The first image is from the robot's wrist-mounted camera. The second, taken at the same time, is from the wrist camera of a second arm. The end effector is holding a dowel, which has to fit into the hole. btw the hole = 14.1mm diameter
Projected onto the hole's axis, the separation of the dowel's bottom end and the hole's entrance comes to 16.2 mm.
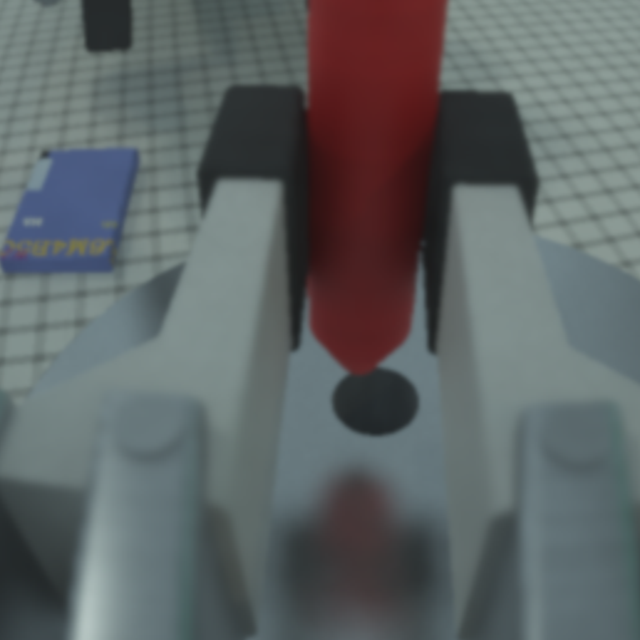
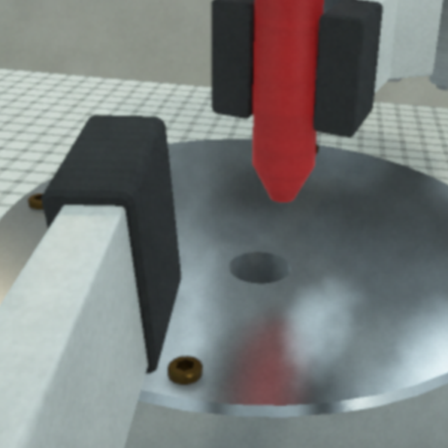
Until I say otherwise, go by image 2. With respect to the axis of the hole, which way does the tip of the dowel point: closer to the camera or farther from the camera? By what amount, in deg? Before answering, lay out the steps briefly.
If it were straight, the dowel would be seen about 65° from end-on
It's seen about 65° from end-on
Its rear end leans 65 - 65 = 0°
=> 0°
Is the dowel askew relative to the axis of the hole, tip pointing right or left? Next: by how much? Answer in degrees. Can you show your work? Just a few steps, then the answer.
Tip at (282, 197)
30 mm back along its center line: (287, 65)
If it were straight, that would be at (290, 66)
The difference has a component of 3.3 px left
At about 4.81 px/mm, that's 3.3 / 4.81 = 0.7 mm
Its rear end leans asin(0.7 / 30) = 1° that way, so its tip points right
=> Right, 1°
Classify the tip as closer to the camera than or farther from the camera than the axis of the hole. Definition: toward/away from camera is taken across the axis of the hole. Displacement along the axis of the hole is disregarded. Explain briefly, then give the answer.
Image 2: tip at (282, 197), hole at (259, 267)
Image 1: tip at (358, 359), hole at (375, 400)
Let g be the gap along the axis, d the offset away from image 2's camera, and s the offset to the right in image 2
s ≈ 4.3 mm
In image 2 it looks 15.8 mm out along the axis: 0.86 g + 0.51 d - 0.01 s = 15.8
In image 1 it looks 5.7 mm out along the axis: 0.6 g - 0.75 d - 0.28 s = 5.7
Solving: g = 16.2 mm, d = 3.8 mm
=> Farther
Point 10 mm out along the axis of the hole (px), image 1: (377, 361)
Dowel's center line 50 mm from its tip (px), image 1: (376, 36)
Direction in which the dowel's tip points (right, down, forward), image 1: [-0.05, 0.81, 0.58]
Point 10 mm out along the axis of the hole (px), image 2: (261, 228)
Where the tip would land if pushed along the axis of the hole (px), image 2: (278, 259)
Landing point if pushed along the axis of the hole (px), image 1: (357, 425)
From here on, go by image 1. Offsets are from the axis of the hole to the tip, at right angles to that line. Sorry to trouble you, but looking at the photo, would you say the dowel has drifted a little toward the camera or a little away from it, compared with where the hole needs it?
toward
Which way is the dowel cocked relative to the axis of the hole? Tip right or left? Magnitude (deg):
Left, 1°
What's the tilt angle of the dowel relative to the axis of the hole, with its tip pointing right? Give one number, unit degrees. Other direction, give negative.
-1
